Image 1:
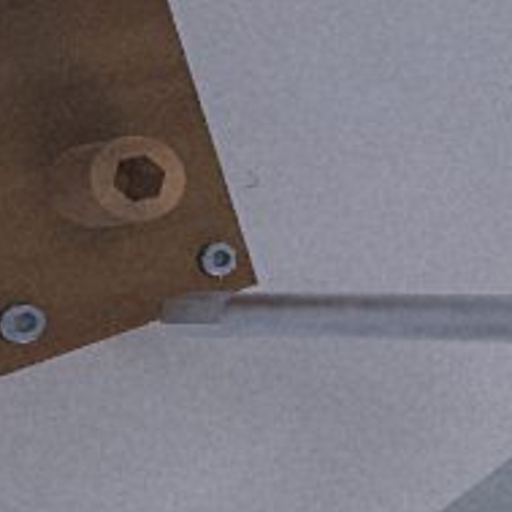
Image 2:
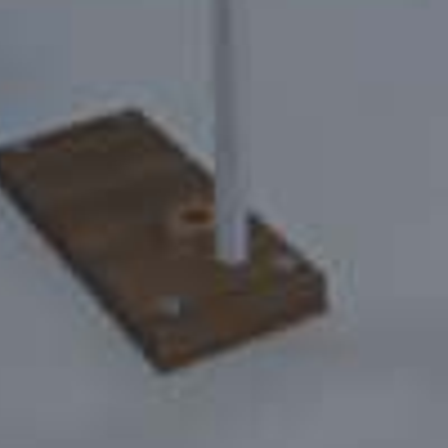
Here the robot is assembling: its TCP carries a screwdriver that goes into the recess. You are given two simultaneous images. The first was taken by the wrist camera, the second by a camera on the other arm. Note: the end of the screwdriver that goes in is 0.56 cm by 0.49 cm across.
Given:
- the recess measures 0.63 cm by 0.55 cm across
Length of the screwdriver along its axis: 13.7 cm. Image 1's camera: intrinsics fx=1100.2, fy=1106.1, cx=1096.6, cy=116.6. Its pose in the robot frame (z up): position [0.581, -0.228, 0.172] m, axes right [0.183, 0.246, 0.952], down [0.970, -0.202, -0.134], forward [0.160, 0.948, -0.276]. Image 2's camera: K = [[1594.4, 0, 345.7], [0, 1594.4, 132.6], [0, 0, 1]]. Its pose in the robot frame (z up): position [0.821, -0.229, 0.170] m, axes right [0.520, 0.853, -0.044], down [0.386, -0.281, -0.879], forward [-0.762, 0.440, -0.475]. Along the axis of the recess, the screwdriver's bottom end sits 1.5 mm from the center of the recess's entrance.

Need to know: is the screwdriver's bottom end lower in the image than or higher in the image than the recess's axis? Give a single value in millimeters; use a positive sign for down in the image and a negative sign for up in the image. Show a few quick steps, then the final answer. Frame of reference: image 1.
Tip at [180, 314], recess at [139, 178]
Gap along the axis ≈ 1.5 mm
Pushed straight in, it lands at [171, 315]
Its miss has a component of 139.9 px down in the image
Scale that way ≈ 7.9 px/mm
Offset = 139.9 / 7.9 = 17.7 mm
=> 17.7
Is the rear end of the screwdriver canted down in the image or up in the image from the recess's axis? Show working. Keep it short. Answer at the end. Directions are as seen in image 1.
Tip at [180, 314]
30 mm back along its center line: [372, 316]
If it were straight, that would be at [360, 292]
The difference has a component of 26.4 px down in the image
At about 8.33 px/mm, that's 26.4 / 8.33 = 3.2 mm
Its rear end leans asin(3.2 / 30) = 6° that way, so its tip points up in the image
=> down
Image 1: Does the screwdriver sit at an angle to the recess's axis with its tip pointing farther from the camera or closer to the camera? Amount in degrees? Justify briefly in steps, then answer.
Tip at [180, 314]
30 mm back along its center line: [372, 316]
If it were straight, that would be at [360, 292]
The difference has a component of 9.3 px farther from the camera
At about 7.74 px/mm, that's 9.3 / 7.74 = 1.2 mm
Its rear end leans asin(1.2 / 30) = 2° that way, so its tip points closer to the camera
=> closer, 2°
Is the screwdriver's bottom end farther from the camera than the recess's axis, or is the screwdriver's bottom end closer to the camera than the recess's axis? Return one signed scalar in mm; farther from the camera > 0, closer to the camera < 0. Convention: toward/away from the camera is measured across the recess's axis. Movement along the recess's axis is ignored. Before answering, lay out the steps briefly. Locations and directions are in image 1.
Image 1: tip at [180, 314], recess at [139, 178]
Image 2: tip at [232, 255], recess at [195, 217]
Let g be the gap along the axis, d the offset away from image 1's camera, and s the offset downward in image 1
s ≈ 17.7 mm
In image 1 it looks 0.7 mm out along the axis: 0.55 g + 0.83 d - 0.07 s = 0.7
In image 2 it looks -7.4 mm out along the axis: 0.86 g + 0.13 d - 0.5 s = -7.4
Solving: g = 1.5 mm, d = 1.4 mm
=> 1.4
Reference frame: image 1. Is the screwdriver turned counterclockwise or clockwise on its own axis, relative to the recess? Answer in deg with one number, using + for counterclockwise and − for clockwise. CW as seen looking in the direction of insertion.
2
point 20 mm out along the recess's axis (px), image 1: [256, 158]
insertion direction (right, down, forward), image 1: [-0.95, 0.13, 0.28]
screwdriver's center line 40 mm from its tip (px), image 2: [230, 58]
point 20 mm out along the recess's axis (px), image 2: [185, 121]
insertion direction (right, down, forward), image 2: [0.04, 0.88, 0.47]
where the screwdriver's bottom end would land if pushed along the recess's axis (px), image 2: [233, 262]
